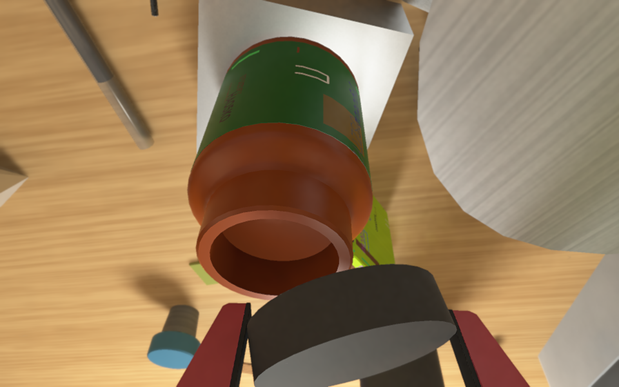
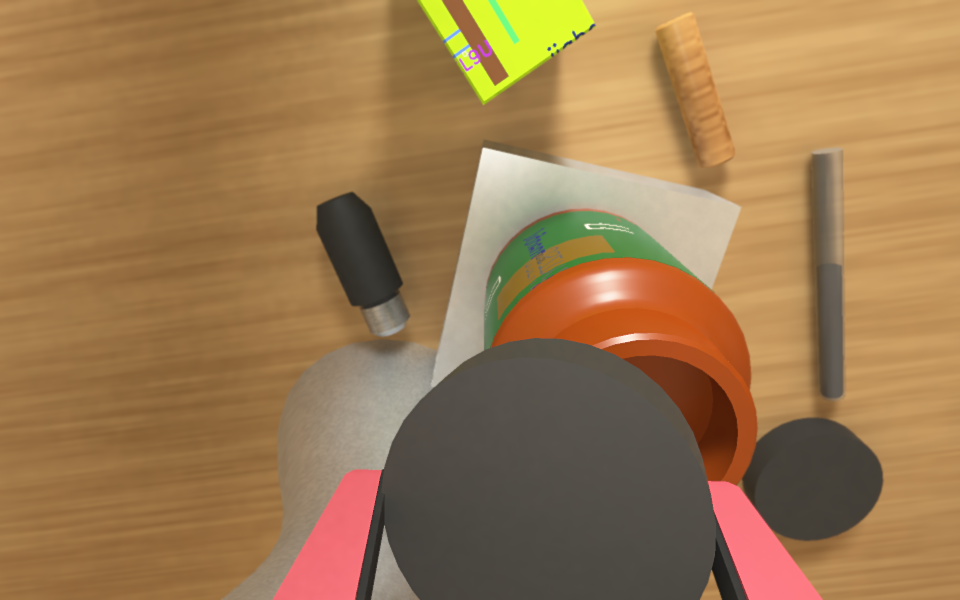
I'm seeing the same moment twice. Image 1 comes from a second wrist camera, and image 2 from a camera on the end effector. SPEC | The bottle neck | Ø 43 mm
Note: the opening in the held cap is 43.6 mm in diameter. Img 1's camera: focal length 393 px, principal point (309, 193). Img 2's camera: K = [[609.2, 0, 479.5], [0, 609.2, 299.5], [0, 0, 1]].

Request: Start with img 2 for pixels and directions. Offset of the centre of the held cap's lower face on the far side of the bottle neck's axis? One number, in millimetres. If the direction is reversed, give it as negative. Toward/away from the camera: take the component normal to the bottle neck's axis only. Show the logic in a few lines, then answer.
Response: Img 2: leading end at (549, 481), bottle neck at (640, 443)
Img 1: leading end at (342, 309), bottle neck at (274, 261)
Let g be the gap along the axis, d the offset away from img 2's camera, and s the offset to the right in img 2
s ≈ -16.7 mm
In img 2 it looks 0.5 mm out along the axis: 0.57 g + 0.82 d + 0.1 s = 0.5
In img 1 it looks 10.4 mm out along the axis: 0.82 g - 0.52 d + 0.25 s = 10.4
Solving: g = 13.5 mm, d = -6.7 mm
So: -6.7
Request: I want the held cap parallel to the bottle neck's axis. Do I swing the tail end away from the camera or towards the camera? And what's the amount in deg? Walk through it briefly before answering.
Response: Leading end at (549, 481)
10 mm back along its center line: (540, 512)
If it were straight, that would be at (556, 523)
The difference has a component of 13.0 px towards the camera
At about 5.72 px/mm, that's 13.0 / 5.72 = 2.3 mm
Its tail end leans asin(2.3 / 10) = 13° that way, so its leading end points away from the camera
So: Away, 13 deg
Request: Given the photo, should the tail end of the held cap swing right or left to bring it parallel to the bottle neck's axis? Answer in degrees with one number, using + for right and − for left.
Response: 11
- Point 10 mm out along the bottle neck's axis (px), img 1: (271, 294)
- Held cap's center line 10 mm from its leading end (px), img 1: (353, 350)
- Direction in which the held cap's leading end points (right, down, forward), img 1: [-0.22, -0.79, 0.57]
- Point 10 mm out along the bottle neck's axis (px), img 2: (654, 476)
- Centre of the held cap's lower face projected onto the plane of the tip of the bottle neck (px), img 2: (542, 437)
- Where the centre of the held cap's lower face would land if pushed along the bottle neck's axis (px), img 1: (340, 265)
